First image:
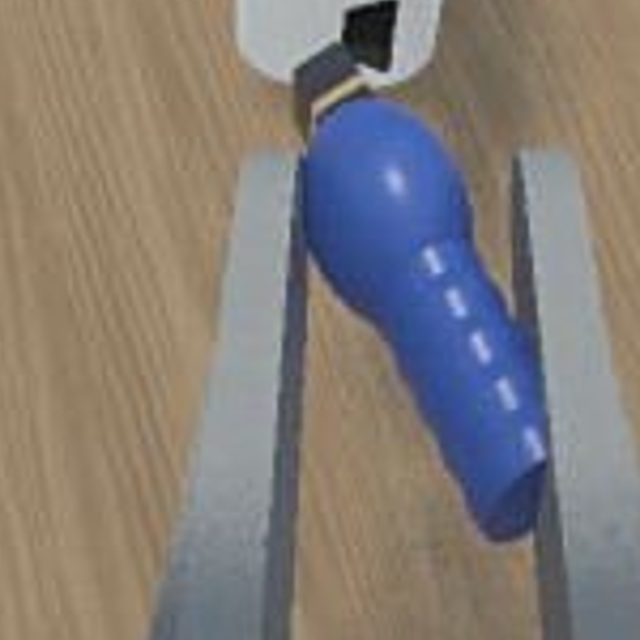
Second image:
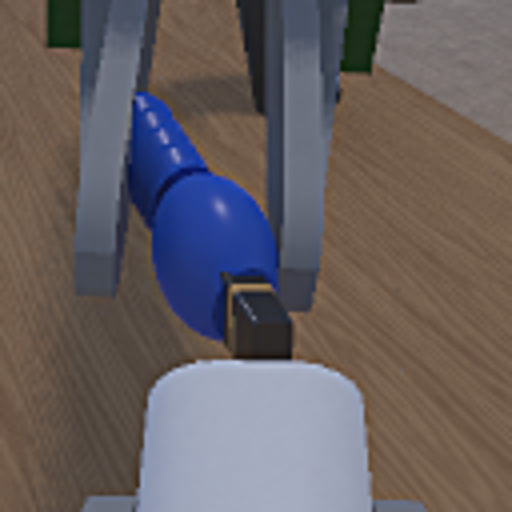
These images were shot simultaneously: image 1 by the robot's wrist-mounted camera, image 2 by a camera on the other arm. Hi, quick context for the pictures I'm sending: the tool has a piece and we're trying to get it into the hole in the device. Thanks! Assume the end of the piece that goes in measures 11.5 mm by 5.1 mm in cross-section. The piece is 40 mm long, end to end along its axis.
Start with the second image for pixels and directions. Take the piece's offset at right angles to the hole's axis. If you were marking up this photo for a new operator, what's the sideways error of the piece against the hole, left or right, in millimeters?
Right, 5 mm
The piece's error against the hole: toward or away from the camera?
Toward
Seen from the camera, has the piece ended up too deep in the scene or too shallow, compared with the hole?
Too shallow
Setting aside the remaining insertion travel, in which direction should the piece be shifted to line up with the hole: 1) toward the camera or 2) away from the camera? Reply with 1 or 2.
2
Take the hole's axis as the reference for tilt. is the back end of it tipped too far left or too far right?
left
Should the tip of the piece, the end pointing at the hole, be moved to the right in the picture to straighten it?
No
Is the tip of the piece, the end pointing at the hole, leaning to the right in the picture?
Yes
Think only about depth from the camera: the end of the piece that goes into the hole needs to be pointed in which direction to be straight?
Toward the camera
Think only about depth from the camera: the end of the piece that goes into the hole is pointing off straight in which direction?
Away from the camera
